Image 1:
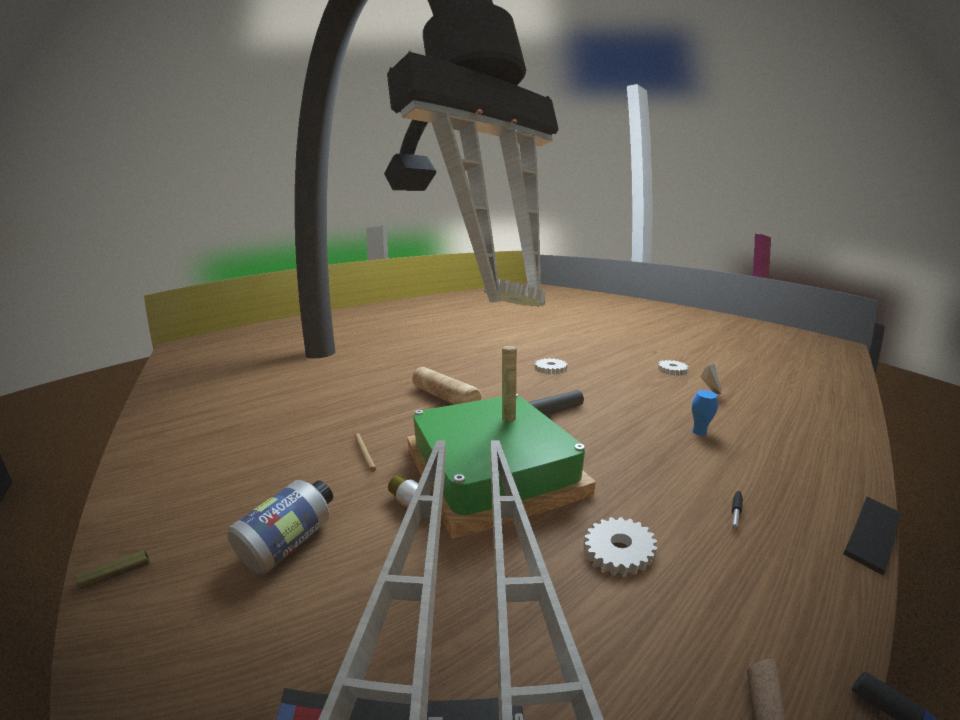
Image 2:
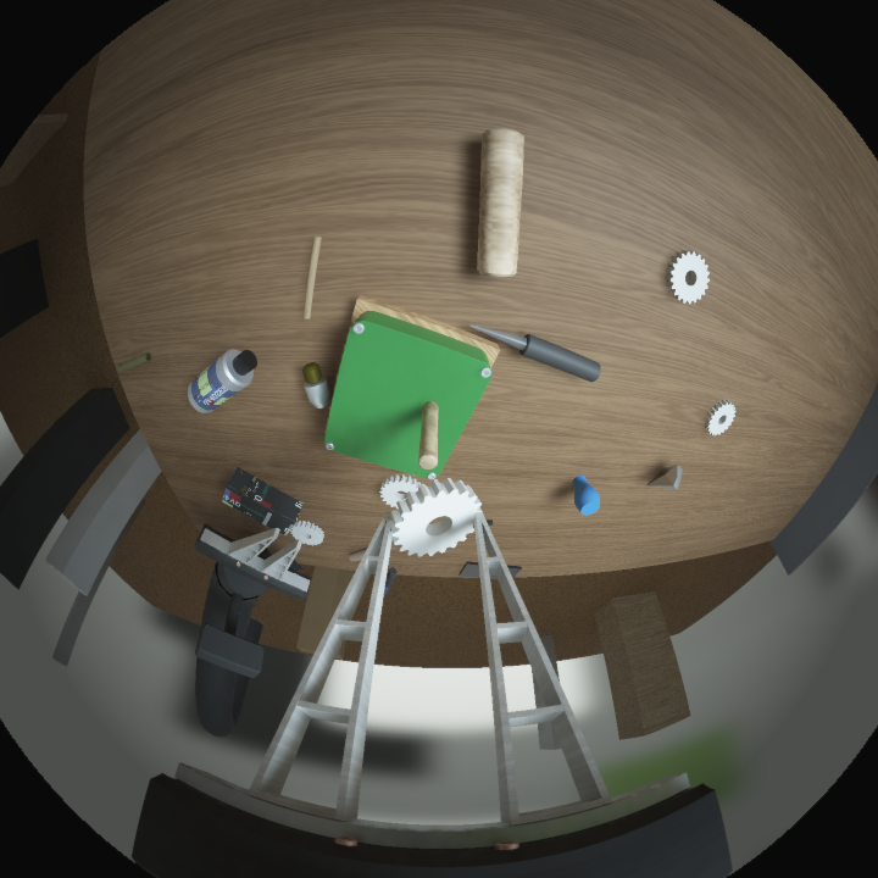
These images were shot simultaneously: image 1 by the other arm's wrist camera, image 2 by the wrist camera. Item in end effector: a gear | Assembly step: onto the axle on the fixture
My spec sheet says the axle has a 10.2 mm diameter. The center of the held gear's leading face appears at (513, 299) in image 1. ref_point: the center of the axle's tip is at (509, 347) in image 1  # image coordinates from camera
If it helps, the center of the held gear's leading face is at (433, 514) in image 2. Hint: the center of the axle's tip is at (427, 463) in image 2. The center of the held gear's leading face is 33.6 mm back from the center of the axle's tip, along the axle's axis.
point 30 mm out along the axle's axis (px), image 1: (509, 304)
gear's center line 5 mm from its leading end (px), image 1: (515, 291)
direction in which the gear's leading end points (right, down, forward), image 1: [-0.21, 0.98, 0.00]
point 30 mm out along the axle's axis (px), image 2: (425, 507)
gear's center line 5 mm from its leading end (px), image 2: (437, 522)
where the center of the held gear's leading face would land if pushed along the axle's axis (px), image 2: (434, 464)
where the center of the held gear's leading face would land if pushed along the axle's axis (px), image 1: (513, 346)
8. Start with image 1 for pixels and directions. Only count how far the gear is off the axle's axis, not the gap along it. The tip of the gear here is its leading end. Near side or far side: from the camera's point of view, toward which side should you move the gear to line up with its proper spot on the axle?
Near side
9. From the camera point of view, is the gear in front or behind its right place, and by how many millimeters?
Behind, 1.9 mm
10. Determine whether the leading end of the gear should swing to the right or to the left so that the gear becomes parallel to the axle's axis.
right
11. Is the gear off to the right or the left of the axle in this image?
The right
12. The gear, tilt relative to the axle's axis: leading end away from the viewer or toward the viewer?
toward
